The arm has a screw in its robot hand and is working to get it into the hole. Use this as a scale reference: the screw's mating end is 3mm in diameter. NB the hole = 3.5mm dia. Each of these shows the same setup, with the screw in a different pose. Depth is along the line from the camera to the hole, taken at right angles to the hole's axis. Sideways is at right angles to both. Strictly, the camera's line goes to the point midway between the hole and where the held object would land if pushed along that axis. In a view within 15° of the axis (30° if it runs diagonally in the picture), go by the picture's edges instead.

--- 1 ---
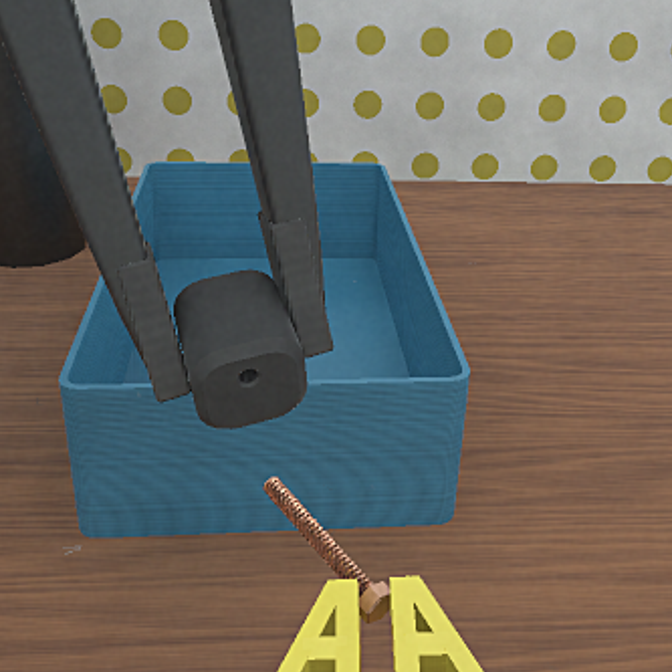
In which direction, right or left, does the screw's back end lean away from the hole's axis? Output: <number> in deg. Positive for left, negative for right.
-20
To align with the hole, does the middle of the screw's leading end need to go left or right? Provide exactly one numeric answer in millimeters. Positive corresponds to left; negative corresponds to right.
-1.8
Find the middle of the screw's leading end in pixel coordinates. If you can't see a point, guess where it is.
(270, 483)

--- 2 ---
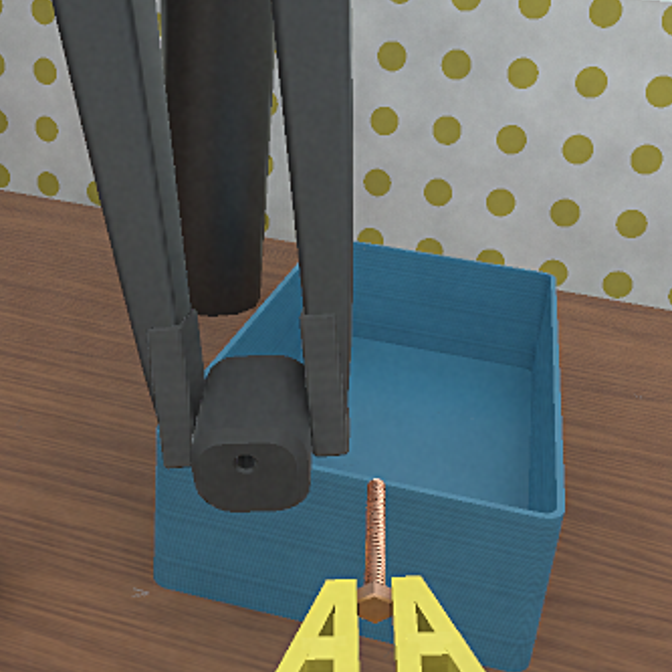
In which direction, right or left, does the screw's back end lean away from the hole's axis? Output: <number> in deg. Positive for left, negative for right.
3
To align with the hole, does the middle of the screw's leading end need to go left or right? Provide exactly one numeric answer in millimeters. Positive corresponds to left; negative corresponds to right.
22.4
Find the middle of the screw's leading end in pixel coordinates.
(376, 485)

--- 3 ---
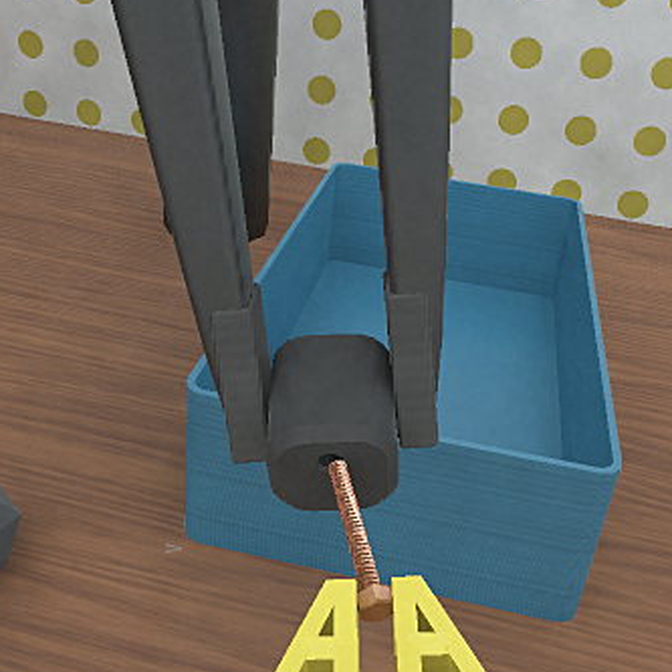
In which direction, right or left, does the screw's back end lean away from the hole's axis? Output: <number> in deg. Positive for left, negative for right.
-11
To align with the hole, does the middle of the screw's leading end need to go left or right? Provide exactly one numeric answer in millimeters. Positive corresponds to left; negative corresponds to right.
1.2
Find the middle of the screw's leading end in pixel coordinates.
(337, 465)

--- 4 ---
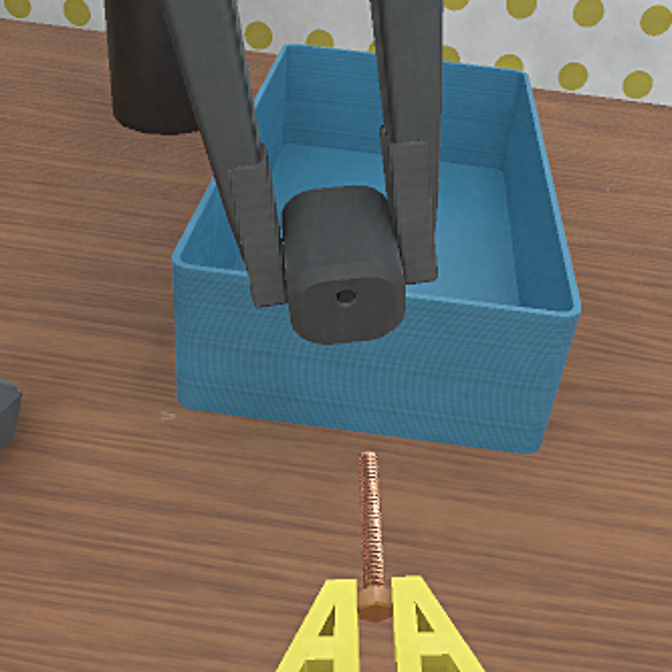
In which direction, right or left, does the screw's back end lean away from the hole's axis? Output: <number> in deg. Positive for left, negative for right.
5
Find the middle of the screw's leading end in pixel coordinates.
(368, 456)

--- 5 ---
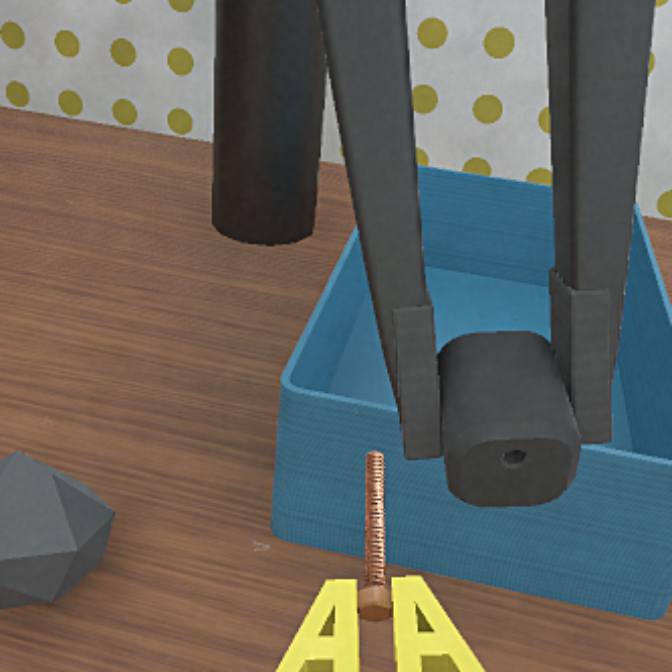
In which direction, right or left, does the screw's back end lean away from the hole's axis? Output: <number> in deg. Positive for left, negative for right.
2
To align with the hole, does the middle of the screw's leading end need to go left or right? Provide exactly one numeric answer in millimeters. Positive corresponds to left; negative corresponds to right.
-21.8
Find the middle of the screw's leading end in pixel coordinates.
(374, 456)

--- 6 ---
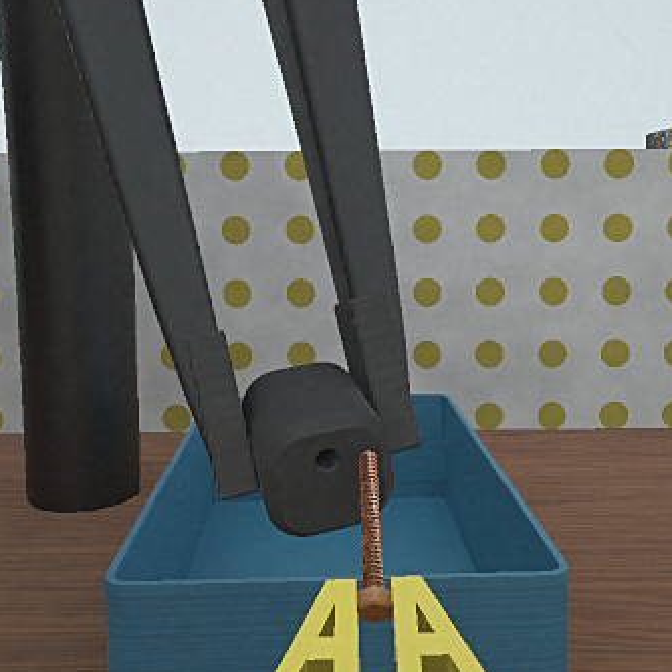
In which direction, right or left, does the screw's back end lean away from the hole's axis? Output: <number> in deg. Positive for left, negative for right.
21
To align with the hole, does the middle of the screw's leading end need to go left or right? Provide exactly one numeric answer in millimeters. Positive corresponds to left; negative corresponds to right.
5.9
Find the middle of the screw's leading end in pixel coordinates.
(368, 456)

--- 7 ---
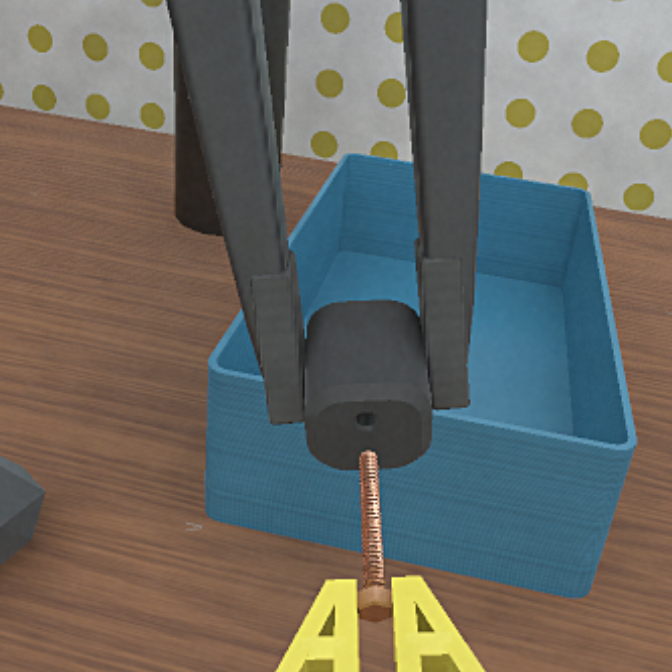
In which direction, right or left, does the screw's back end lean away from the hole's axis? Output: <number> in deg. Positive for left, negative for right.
0
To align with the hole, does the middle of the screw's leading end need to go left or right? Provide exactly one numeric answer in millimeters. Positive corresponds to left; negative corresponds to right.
0.0
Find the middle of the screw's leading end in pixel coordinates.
(368, 456)

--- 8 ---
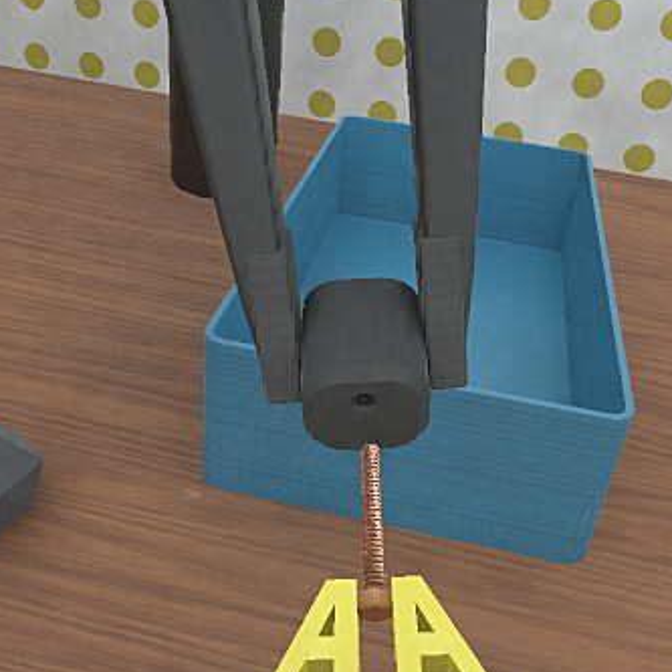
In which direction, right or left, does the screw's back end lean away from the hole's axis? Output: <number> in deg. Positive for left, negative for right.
1
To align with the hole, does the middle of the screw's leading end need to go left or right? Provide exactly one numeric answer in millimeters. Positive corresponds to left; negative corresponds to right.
0.7
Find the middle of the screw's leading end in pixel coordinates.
(370, 449)
